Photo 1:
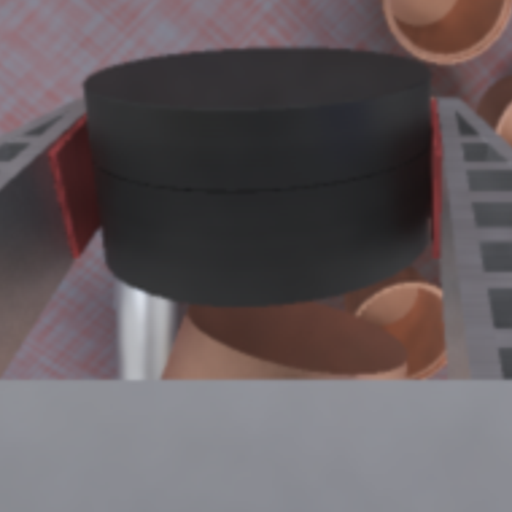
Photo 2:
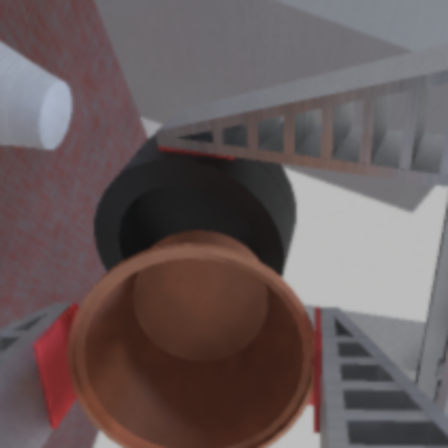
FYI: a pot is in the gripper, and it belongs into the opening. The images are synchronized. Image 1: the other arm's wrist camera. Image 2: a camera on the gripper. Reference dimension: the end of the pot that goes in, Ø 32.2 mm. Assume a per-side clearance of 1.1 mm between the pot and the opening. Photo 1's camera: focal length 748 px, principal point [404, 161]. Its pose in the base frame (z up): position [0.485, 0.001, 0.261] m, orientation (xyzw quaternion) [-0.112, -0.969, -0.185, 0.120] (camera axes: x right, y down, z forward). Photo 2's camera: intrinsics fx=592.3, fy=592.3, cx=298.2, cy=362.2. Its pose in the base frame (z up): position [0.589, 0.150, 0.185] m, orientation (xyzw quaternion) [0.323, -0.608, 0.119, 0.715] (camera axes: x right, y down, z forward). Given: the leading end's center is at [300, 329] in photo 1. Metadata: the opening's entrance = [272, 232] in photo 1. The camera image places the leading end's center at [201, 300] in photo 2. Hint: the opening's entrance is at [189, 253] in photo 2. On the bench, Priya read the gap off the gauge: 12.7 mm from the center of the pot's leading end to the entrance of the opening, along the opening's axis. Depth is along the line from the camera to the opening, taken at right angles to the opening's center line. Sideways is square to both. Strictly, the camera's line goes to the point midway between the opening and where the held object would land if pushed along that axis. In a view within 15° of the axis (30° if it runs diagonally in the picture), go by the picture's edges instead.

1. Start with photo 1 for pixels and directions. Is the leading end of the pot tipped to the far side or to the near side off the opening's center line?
far side
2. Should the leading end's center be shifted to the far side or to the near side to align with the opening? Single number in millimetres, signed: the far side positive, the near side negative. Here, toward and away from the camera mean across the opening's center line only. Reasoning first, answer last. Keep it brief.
Photo 1: leading end at [300, 329], opening at [272, 232]
Photo 2: leading end at [201, 300], opening at [189, 253]
Let g be the gap along the axis, d the offset away from photo 1's camera, and s the offset to the right in photo 1
s ≈ 3.3 mm
In photo 1 it looks 14.2 mm out along the axis: 0.93 g - 0.37 d + 0.01 s = 14.2
In photo 2 it looks 7.2 mm across the axis (right is positive): -0.94 d + 0.33 s = 7.2
Solving: g = 12.6 mm, d = -6.5 mm
Answer: +6.5
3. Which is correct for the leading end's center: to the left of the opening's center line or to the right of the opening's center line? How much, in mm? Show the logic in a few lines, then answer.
Leading end at [300, 329], opening at [272, 232]
Gap along the axis ≈ 12.7 mm
Pushed straight in, it lands at [296, 248]
Its miss has a component of 23.1 px right
Scale that way ≈ 7.06 px/mm
Offset = 23.1 / 7.06 = 3.3 mm
Answer: right, 3.3 mm
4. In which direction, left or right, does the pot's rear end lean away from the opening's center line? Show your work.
Leading end at [300, 329]
10 mm back along its center line: [284, 395]
If it were straight, that would be at [302, 389]
The difference has a component of 19.1 px left
At about 6.89 px/mm, that's 19.1 / 6.89 = 2.8 mm
Its rear end leans asin(2.8 / 10) = 16° that way, so its leading end points right
Answer: left
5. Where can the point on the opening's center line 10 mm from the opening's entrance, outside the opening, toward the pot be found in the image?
[276, 293]
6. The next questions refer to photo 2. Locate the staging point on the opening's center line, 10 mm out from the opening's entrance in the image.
[177, 276]
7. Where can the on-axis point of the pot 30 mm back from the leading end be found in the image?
[197, 359]
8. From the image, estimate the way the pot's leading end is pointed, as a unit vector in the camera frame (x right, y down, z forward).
[-0.12, -0.45, 0.88]
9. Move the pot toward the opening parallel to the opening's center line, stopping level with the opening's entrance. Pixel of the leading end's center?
[214, 270]
